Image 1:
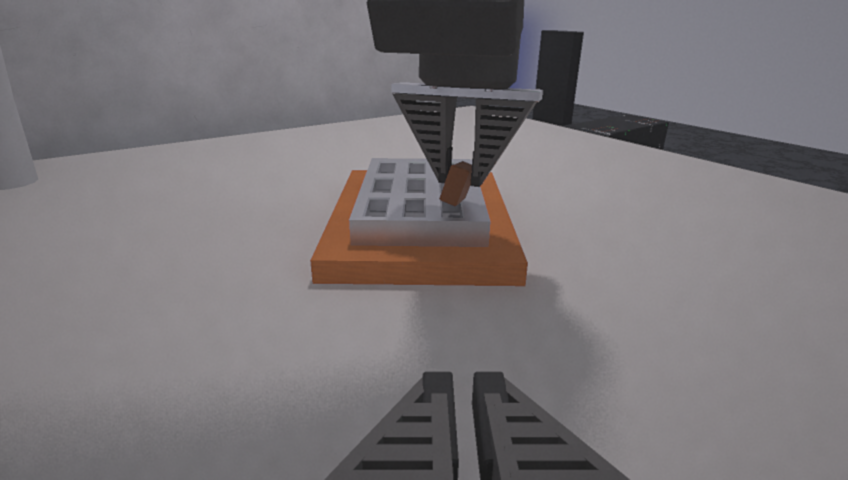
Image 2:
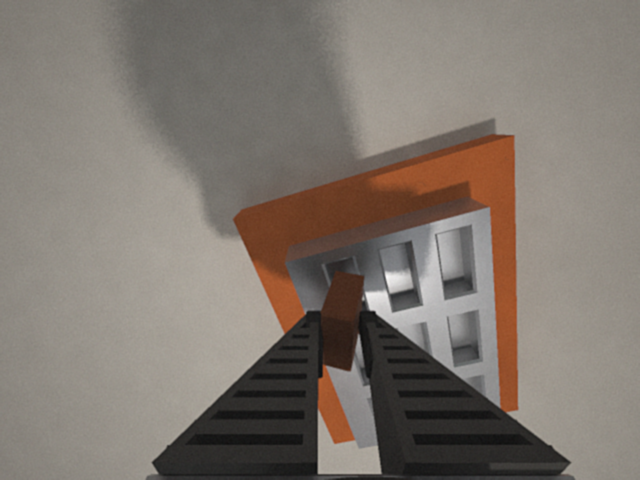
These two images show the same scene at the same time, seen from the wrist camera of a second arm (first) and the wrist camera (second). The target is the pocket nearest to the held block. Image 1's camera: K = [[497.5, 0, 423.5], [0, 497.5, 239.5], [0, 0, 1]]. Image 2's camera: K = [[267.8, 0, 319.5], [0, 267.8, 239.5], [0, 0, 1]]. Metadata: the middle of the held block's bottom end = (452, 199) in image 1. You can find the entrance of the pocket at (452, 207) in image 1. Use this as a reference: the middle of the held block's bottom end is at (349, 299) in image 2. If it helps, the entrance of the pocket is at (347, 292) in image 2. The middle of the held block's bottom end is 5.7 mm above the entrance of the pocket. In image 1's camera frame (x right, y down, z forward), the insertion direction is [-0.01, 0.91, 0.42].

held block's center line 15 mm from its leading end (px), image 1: (460, 179)
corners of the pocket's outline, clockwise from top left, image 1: (441, 198), (460, 199), (463, 217), (443, 216)
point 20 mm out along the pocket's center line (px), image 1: (453, 179)
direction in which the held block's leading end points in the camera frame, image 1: [-0.33, 0.89, 0.31]
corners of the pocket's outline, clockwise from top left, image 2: (324, 265), (352, 258), (369, 316), (343, 322)
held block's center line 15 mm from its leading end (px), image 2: (342, 325)
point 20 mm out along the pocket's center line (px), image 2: (352, 319)
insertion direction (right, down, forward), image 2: [0.00, -0.39, 0.92]
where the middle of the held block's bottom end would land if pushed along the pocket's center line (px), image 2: (347, 292)
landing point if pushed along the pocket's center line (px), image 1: (452, 207)

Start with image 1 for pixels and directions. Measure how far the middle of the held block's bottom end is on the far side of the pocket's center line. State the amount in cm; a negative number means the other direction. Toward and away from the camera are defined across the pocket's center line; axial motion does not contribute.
0.00

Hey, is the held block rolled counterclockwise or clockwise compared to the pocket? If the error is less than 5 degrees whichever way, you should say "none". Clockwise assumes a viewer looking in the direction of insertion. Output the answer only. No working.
clockwise

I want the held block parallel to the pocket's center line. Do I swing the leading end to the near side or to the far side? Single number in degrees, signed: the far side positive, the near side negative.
7

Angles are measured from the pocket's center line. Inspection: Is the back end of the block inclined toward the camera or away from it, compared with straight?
The back end is inclined 7° away from the camera.
